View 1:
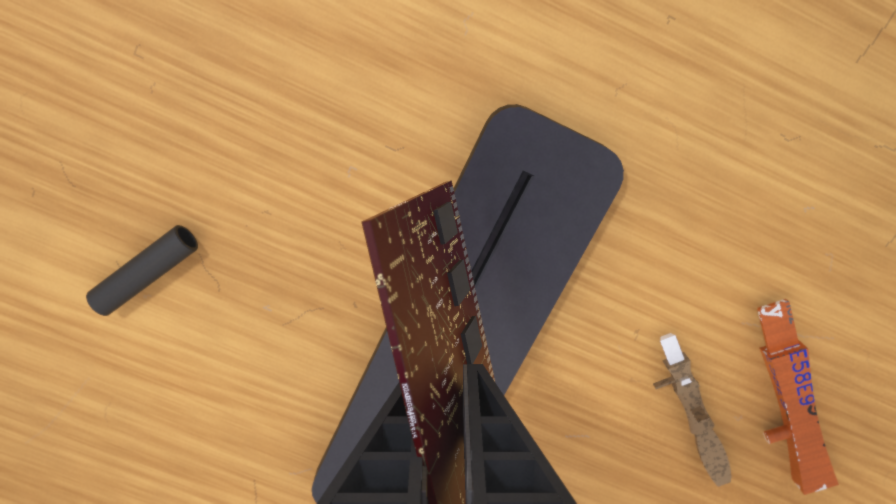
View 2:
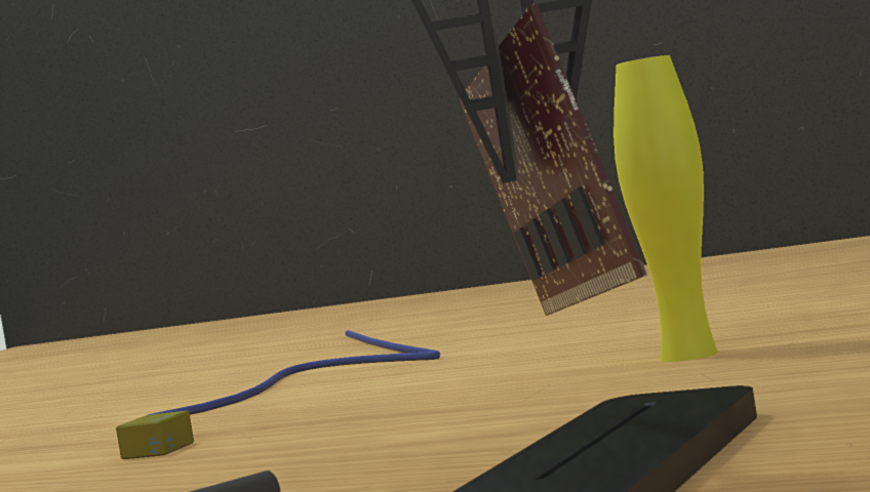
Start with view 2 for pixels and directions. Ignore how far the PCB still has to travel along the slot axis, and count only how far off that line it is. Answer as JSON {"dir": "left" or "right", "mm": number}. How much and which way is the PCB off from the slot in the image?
{"dir": "right", "mm": 3.3}

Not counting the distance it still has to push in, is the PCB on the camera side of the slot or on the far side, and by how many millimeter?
On the far side, 2.2 mm.

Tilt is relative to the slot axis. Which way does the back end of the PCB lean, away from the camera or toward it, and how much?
Away from the camera, 5.1 degrees.

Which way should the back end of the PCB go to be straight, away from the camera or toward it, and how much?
Toward the camera, 5.1 degrees.

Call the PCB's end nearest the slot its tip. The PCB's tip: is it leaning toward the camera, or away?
toward

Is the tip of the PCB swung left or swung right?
It's swung right.
